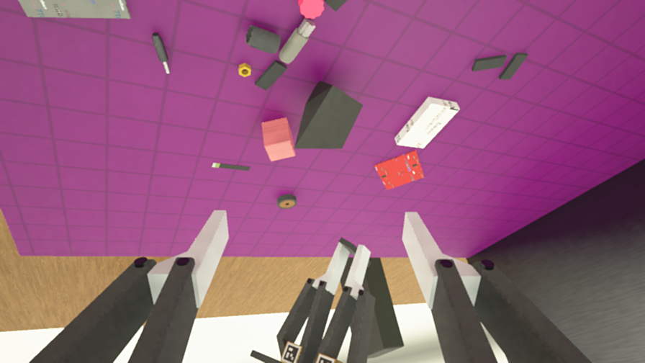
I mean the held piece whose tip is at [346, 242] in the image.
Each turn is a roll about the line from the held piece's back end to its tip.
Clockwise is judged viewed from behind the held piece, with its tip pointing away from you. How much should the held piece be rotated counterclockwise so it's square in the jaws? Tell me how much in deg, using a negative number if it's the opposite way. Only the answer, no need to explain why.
-20
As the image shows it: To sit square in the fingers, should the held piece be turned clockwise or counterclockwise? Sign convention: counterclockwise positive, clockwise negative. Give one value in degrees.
20
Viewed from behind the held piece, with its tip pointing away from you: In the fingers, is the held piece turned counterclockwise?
yes
